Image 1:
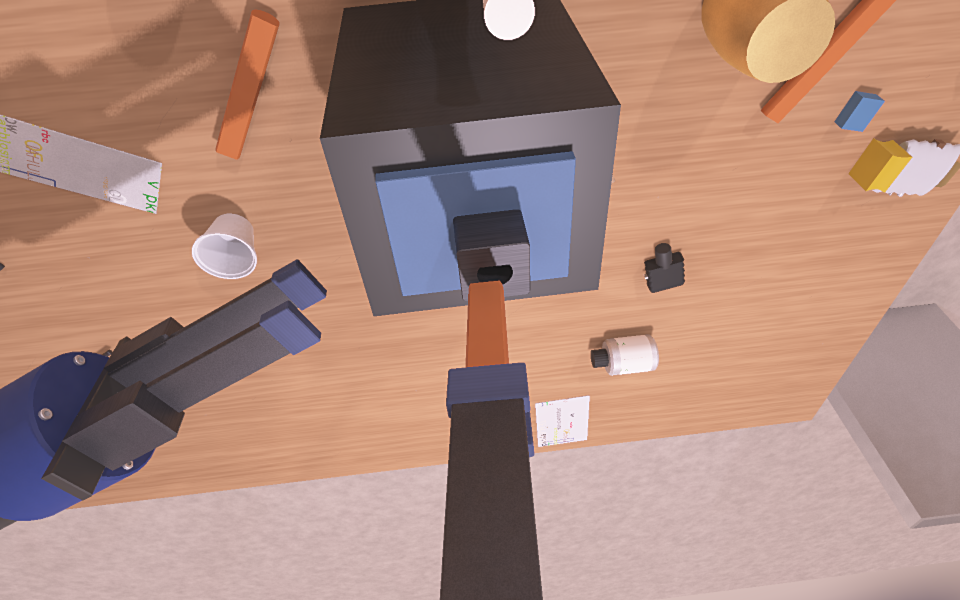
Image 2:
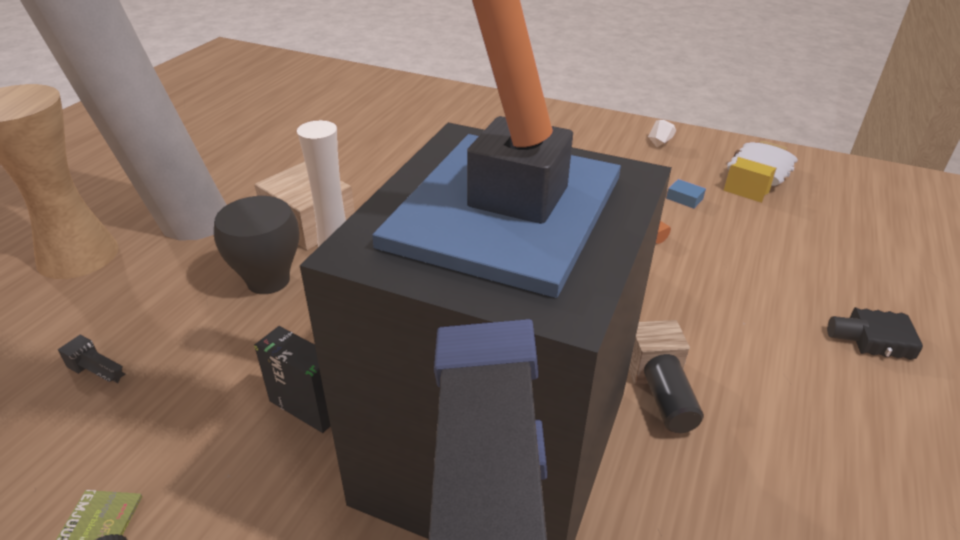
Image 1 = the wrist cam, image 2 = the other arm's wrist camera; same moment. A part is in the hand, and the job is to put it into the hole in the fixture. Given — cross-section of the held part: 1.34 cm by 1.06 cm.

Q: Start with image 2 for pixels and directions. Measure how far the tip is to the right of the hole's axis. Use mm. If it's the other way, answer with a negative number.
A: 2.8

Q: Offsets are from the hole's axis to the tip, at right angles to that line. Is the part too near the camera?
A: Yes

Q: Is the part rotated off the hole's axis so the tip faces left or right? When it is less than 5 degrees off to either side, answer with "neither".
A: right

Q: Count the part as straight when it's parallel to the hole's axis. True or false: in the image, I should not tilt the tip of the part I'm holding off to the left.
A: False

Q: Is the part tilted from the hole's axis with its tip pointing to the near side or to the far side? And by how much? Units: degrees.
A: near side, 1 degree
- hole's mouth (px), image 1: (495, 273)
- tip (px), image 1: (486, 290)
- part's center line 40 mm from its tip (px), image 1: (487, 351)
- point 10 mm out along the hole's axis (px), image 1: (498, 292)
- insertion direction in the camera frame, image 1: [-0.10, -0.71, 0.69]
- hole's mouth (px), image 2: (521, 139)
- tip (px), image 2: (530, 135)
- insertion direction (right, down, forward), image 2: [-0.01, 0.79, 0.62]
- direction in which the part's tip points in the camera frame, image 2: [0.28, 0.78, 0.56]
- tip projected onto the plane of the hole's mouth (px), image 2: (529, 148)
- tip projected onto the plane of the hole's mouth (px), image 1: (484, 283)
